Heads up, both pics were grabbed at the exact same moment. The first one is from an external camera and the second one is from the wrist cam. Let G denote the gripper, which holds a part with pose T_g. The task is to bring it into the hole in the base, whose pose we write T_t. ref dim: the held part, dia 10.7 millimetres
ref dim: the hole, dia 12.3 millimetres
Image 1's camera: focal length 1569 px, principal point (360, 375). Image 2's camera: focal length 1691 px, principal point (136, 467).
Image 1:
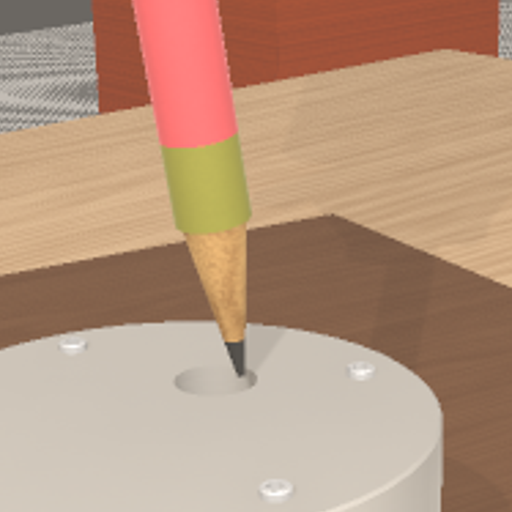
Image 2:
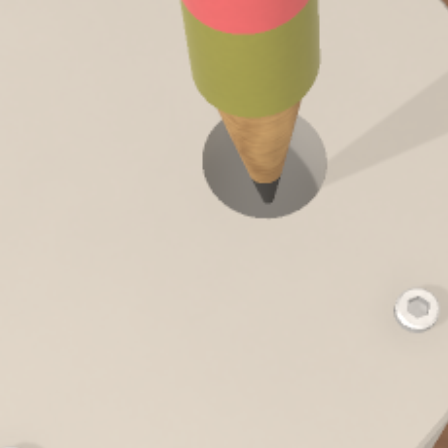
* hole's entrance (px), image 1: (215, 379)
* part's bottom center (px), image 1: (241, 375)
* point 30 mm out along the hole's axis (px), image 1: (206, 178)
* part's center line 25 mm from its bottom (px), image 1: (212, 212)
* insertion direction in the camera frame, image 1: [0.01, 0.93, 0.37]
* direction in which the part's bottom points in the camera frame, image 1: [0.12, 0.89, 0.43]
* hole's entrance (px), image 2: (264, 161)
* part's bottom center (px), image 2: (268, 198)
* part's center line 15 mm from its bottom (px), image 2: (260, 117)
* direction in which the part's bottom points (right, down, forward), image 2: [0.12, 0.33, 0.94]
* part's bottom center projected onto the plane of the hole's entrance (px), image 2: (266, 206)
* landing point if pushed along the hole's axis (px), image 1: (241, 387)
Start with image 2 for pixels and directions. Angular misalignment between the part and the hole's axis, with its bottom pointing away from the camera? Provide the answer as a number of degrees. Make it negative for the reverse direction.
-1
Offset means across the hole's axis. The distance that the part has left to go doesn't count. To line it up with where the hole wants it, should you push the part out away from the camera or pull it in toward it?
Push out
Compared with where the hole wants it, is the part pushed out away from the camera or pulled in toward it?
Pulled in
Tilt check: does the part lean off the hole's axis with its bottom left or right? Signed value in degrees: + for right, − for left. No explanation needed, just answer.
8
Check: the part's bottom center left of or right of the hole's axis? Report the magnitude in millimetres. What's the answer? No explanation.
1.0 mm right
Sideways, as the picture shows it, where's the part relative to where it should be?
Too far right
